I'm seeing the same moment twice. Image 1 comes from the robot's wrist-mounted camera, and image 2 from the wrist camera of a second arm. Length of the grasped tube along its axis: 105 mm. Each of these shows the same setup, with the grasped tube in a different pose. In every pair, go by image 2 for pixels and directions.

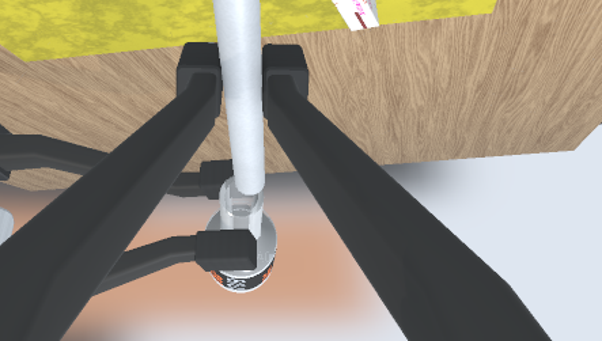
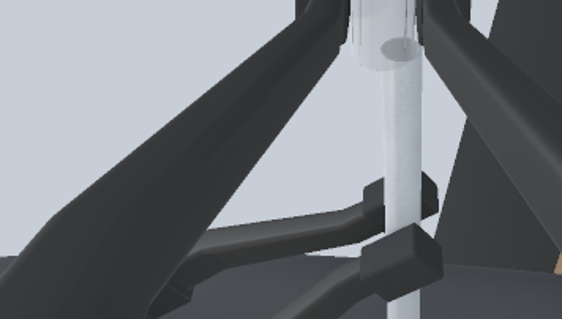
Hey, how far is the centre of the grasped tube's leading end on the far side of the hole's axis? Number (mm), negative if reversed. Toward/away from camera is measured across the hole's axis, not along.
2.4

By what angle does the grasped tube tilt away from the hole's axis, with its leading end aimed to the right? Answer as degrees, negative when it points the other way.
-2

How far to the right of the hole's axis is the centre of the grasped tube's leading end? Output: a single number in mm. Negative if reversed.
4.1

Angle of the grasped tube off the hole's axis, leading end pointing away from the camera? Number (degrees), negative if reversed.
3
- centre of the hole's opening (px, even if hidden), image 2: (382, 51)
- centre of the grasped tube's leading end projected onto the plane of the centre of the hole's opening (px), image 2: (401, 44)

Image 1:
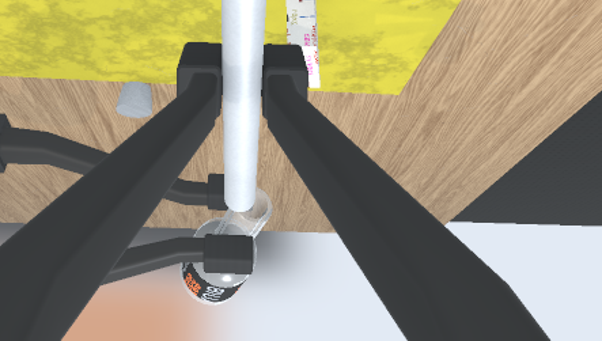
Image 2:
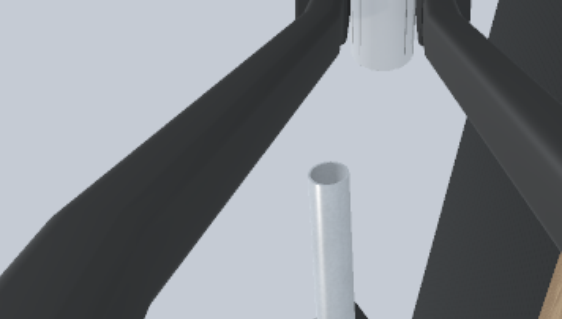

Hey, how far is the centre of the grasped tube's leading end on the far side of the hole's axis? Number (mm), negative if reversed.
-10.7

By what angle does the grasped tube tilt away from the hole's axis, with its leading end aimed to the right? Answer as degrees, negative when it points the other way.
-2

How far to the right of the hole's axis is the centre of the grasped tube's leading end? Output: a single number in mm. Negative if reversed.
-11.6

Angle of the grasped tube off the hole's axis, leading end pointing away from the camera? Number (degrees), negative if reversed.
15
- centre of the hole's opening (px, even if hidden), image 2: (382, 51)
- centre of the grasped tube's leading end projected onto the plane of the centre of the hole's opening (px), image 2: (325, 87)

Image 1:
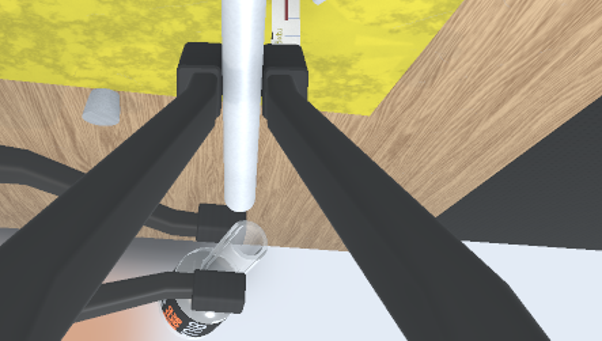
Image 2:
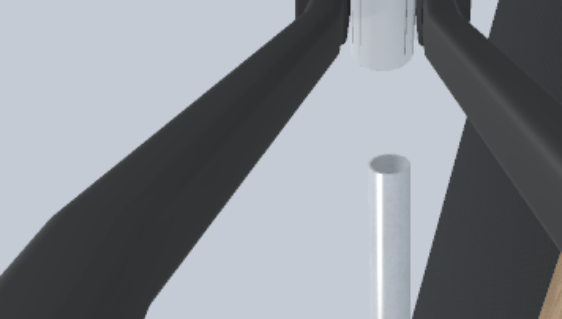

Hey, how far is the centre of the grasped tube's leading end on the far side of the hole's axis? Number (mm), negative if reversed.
-11.1

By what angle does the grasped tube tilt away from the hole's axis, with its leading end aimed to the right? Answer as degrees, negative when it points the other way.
-2

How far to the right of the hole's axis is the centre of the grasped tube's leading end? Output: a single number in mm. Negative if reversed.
2.1

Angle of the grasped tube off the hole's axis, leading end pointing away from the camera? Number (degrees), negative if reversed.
20
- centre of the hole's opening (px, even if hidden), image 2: (382, 51)
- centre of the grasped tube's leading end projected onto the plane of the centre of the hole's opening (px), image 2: (391, 87)

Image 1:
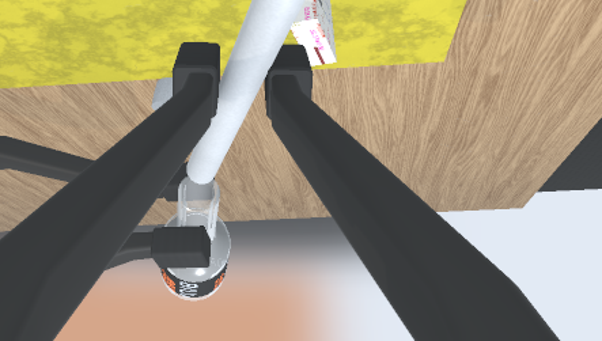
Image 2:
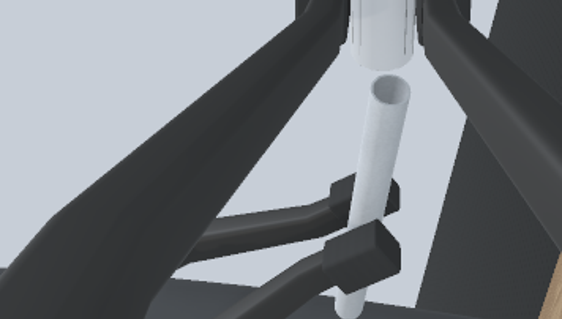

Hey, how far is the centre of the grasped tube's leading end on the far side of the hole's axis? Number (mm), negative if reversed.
0.2

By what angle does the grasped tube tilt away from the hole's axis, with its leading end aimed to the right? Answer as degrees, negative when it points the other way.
6

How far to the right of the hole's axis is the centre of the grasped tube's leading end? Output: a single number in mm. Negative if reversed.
2.1

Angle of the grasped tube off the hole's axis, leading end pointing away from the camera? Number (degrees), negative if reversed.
-8
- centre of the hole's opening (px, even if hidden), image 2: (382, 51)
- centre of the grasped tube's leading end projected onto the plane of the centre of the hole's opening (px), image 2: (391, 51)

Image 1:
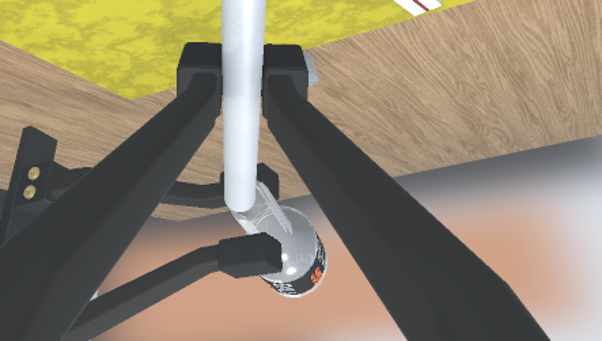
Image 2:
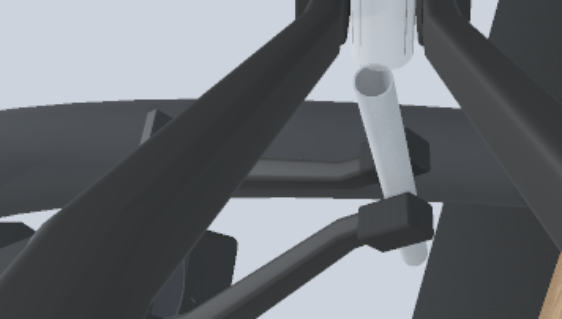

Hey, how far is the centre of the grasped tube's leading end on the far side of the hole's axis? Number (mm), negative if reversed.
-0.9

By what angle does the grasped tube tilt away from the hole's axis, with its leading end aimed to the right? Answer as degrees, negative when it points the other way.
-8

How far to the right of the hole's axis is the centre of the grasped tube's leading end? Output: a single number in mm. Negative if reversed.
-1.9

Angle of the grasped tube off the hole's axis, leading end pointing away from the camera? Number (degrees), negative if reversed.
-16
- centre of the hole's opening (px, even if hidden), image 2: (382, 51)
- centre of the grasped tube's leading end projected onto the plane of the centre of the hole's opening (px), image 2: (373, 54)
